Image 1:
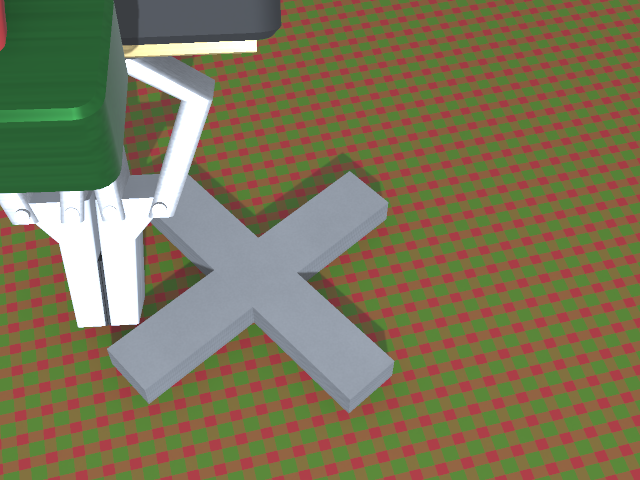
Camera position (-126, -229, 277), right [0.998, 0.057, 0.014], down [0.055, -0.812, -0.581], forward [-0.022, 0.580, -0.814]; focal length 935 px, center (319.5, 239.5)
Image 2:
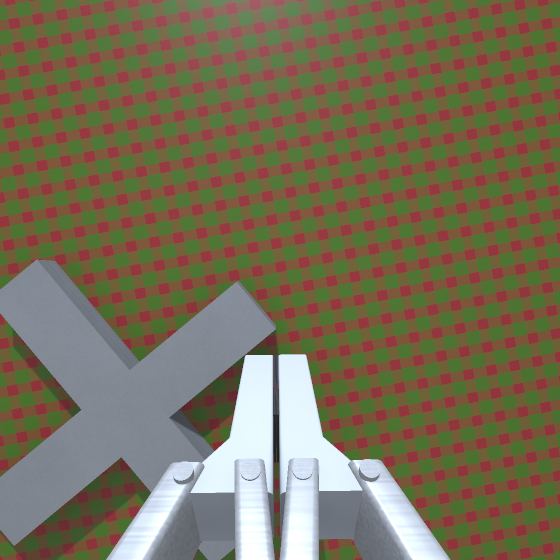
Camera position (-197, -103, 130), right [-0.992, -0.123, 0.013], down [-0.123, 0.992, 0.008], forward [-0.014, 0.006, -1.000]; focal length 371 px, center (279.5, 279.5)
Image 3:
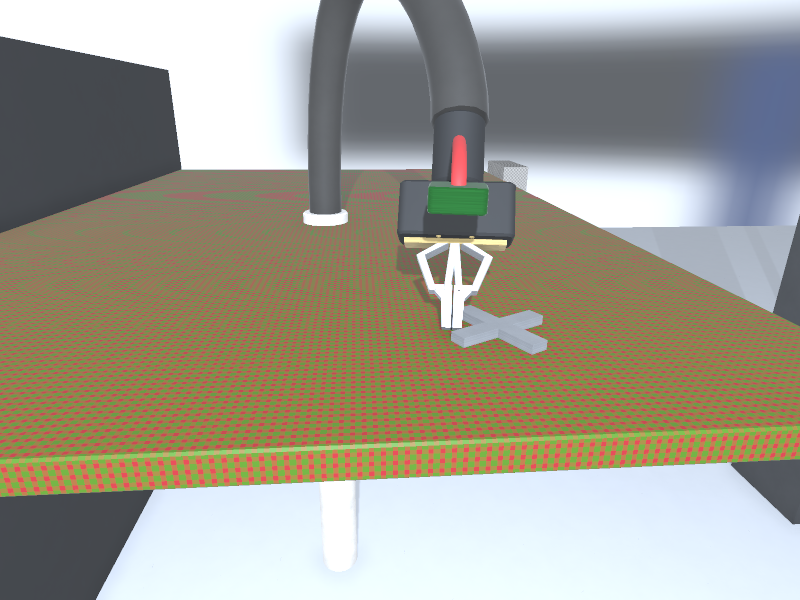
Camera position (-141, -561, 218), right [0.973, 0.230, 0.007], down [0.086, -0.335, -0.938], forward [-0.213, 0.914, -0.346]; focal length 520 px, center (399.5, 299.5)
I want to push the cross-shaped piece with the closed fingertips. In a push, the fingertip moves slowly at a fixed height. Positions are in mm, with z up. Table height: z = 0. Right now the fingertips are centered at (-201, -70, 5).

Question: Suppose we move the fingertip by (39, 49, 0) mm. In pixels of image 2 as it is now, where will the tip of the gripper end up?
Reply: (141, 510)

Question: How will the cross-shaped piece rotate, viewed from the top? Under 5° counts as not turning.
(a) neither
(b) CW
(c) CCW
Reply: b
